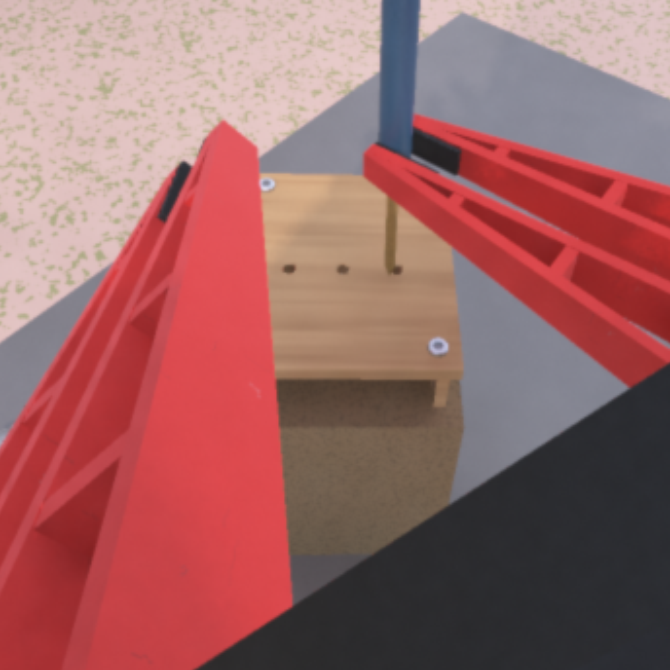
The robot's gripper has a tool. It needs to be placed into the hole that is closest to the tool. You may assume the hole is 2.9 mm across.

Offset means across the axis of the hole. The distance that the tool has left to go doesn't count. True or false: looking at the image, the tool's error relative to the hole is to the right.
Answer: False
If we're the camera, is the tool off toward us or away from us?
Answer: toward us
